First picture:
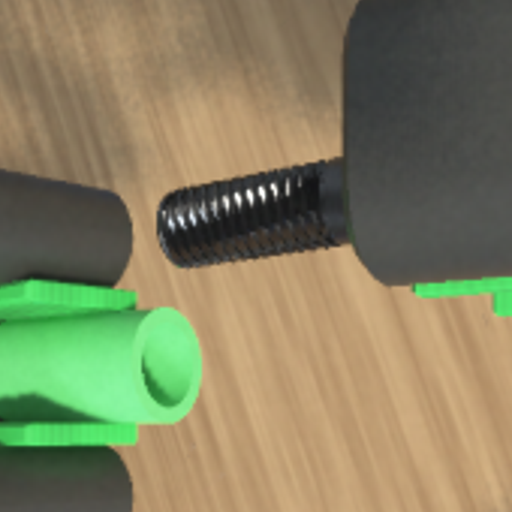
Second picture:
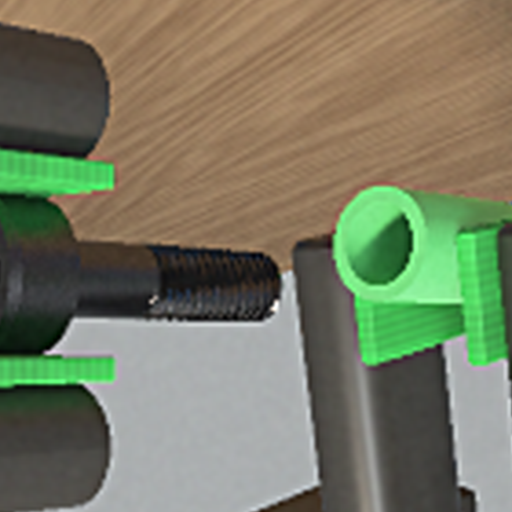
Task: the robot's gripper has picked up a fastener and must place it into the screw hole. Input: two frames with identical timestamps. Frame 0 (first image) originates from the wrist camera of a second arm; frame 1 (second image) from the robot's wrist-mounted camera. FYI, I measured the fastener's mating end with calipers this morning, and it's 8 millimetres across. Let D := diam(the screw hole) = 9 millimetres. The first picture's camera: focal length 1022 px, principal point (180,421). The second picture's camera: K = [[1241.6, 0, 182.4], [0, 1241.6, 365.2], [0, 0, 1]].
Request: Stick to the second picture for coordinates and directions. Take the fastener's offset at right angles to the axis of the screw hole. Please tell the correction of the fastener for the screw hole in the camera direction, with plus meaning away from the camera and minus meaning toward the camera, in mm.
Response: -13 mm
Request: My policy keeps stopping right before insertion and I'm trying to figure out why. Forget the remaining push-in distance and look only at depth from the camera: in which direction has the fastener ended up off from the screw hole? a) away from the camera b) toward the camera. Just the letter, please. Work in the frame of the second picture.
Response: a
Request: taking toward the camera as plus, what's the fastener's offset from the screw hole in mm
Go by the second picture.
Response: -13 mm
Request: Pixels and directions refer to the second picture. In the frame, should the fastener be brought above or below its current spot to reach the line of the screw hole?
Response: Above
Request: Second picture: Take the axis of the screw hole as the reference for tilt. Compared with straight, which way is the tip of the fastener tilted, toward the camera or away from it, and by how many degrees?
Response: Toward the camera, 2°
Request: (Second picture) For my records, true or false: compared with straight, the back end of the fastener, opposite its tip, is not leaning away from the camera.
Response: False
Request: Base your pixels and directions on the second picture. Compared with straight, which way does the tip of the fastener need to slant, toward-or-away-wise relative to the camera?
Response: Away from the camera
